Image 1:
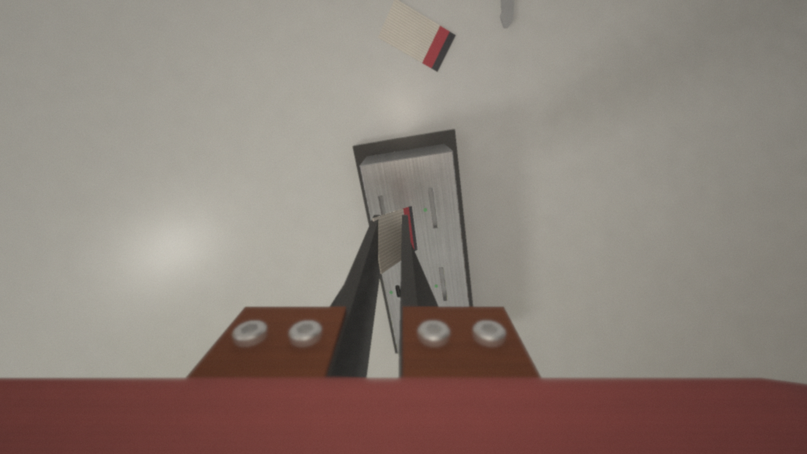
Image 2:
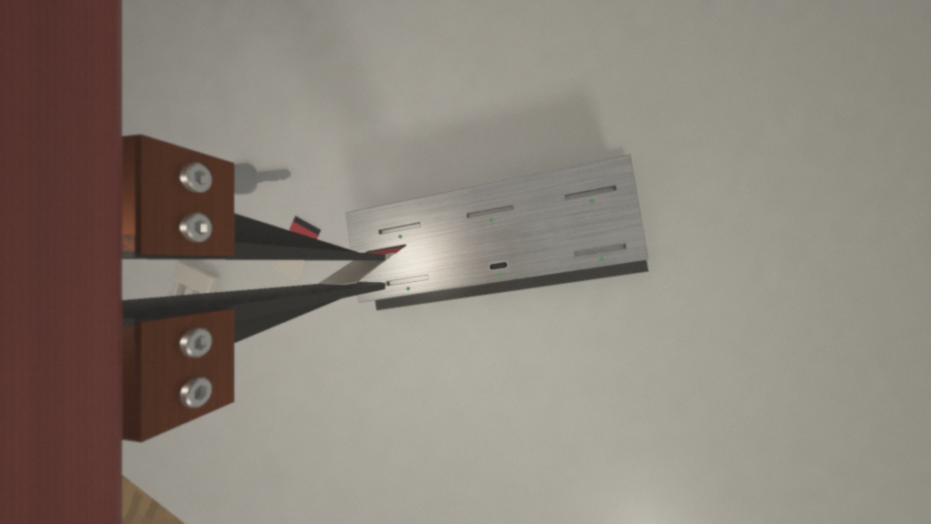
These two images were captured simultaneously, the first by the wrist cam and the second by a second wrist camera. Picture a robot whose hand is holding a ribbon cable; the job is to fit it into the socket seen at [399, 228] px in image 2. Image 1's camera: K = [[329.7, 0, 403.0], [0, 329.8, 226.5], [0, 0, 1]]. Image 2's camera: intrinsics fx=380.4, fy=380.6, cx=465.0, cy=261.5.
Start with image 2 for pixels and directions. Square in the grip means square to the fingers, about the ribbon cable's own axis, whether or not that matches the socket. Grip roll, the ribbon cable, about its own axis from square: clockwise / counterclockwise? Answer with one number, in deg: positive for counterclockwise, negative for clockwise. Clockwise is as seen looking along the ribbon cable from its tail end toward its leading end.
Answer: 8

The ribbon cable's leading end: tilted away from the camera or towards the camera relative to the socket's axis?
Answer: towards

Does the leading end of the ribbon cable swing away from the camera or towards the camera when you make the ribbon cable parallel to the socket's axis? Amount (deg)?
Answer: away, 5°

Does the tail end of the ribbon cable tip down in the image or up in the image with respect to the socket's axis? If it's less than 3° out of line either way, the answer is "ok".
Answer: down

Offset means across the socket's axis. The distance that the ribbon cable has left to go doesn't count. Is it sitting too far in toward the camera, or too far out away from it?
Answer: Too far in toward the camera

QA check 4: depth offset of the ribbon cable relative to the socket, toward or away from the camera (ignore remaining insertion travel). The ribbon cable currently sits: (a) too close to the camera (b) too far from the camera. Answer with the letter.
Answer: a
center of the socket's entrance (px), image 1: (433, 208)
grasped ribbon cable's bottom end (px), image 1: (413, 228)
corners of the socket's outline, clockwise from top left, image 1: (428, 188), (432, 188), (437, 227), (433, 228)
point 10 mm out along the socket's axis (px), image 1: (434, 214)
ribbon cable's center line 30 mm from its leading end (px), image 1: (385, 241)
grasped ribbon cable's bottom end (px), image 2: (386, 248)
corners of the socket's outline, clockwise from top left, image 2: (378, 230), (419, 222), (420, 226), (379, 234)
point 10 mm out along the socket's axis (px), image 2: (391, 226)
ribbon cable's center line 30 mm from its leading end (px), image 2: (345, 276)
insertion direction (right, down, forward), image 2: [0.21, 0.00, 0.98]
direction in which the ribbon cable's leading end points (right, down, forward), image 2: [0.33, -0.39, 0.86]
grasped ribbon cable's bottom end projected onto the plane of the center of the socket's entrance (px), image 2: (404, 249)
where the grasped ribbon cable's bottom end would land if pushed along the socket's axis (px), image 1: (412, 213)
